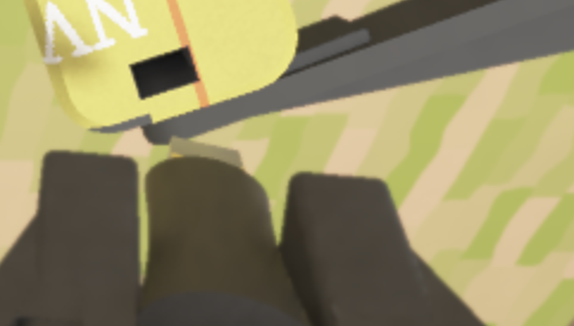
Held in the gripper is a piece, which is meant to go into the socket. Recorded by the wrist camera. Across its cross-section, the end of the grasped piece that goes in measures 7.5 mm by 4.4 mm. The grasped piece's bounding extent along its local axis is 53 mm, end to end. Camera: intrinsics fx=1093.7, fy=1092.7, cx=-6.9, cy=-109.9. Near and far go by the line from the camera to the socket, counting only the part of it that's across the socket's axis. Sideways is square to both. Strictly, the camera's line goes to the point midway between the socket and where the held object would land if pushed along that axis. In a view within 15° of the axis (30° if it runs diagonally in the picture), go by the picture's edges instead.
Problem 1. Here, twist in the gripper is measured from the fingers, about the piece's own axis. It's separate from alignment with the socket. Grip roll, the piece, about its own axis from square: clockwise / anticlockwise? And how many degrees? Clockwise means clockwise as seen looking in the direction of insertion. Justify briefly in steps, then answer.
Across its leading end, its midline runs from (167, 154) to (235, 169)
Square in the fingers, that would run from (167, 158) to (235, 165)
So it's rolled about 6° clockwise
Final answer: 6° clockwise

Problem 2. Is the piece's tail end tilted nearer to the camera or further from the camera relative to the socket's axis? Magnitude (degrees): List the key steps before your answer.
If it were straight, the piece would be seen about 23° from end-on
It's seen about 13° from end-on
Its tail end leans 23 - 13 = 10° nearer to the camera, so its leading end points further from the camera
Final answer: 10° nearer

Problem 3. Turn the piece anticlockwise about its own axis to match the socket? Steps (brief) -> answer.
Across its leading end, its midline runs from (167, 154) to (235, 169)
Matched to the socket, that would run from (168, 171) to (234, 152)
So it's rolled about 28° clockwise
Final answer: yes

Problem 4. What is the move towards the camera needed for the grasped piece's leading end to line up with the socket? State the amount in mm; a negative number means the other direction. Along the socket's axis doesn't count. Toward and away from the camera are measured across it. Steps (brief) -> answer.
Leading end at (201, 161), socket at (164, 73)
Gap along the axis ≈ 22.3 mm
Pushed straight in, it lands at (171, 98)
Its miss has a component of 26.3 px further from the camera
Scale that way ≈ 7.32 px/mm
Offset = 26.3 / 7.32 = 3.6 mm
Final answer: 3.6

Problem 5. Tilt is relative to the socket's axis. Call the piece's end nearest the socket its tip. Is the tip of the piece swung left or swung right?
It's swung right.

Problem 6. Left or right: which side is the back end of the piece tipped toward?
Left

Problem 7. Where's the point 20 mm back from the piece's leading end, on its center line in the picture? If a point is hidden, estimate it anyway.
(208, 211)

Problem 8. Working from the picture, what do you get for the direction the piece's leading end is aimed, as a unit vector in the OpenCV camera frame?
[0.15, 0.01, 0.99]

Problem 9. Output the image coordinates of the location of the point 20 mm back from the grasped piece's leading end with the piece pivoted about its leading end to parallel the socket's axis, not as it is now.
(239, 241)

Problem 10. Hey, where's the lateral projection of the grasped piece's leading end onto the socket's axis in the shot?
(193, 131)
